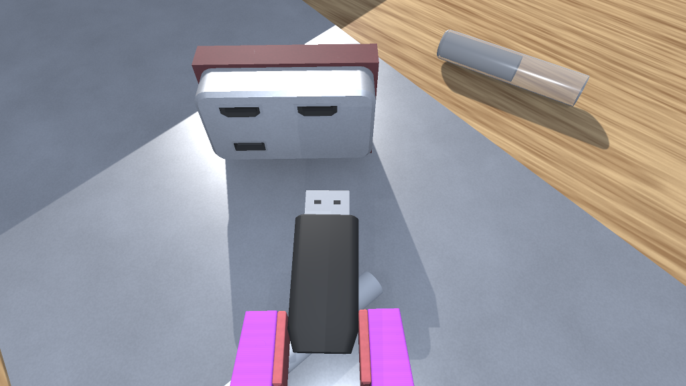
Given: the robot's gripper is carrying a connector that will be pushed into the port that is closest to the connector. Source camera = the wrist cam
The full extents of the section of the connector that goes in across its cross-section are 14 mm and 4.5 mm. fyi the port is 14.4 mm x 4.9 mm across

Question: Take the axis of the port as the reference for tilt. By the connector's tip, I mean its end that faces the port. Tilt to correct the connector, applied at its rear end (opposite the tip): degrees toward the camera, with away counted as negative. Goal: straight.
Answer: 10°

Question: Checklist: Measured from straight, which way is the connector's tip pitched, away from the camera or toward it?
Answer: The tip is pitched 10° toward the camera.

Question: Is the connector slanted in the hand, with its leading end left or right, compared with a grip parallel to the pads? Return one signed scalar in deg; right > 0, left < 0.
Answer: +2

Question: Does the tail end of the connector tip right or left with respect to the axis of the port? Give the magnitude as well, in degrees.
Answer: Left, 1 degree

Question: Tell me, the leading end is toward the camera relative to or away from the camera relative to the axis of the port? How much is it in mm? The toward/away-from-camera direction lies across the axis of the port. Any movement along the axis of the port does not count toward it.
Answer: Away, 4.6 mm
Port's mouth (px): [317, 111]
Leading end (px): [328, 193]
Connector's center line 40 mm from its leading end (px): [323, 319]
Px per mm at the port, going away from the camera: 2.0
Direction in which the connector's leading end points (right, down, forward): [0.02, -0.90, 0.43]
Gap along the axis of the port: 33.2 mm
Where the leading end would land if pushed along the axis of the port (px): [328, 120]
